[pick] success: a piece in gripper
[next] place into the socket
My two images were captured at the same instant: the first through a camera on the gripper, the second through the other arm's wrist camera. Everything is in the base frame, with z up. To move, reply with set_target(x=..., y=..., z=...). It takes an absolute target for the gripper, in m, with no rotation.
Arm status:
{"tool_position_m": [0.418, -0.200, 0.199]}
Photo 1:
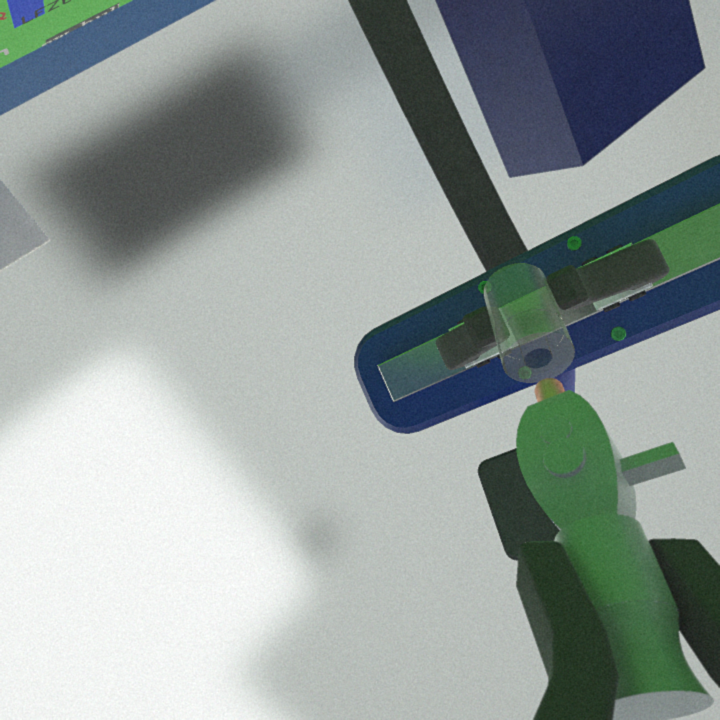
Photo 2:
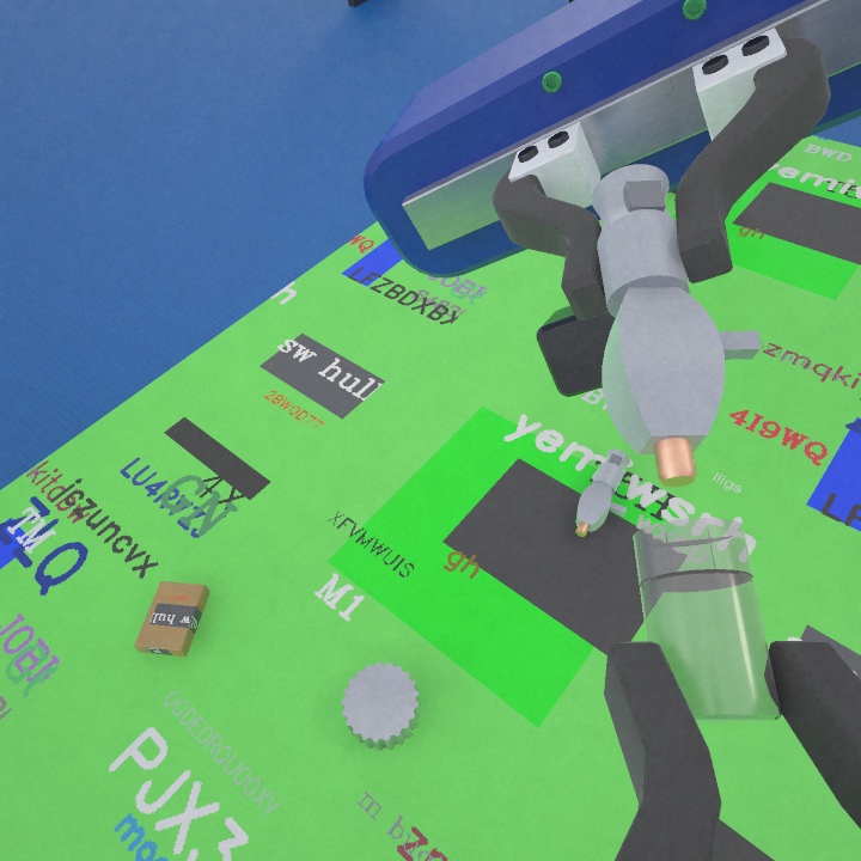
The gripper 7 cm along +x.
set_target(x=0.488, y=-0.200, z=0.199)
